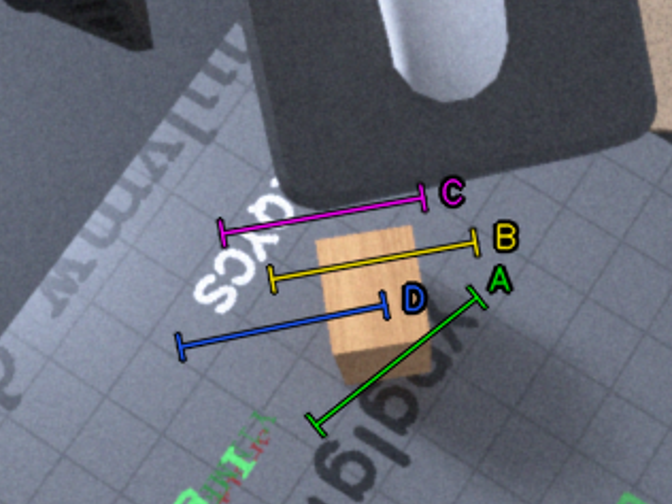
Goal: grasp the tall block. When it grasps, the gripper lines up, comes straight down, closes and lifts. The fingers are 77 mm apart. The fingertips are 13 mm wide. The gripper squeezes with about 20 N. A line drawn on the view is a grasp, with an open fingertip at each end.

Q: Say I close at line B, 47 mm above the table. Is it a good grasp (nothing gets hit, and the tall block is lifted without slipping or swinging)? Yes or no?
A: Yes
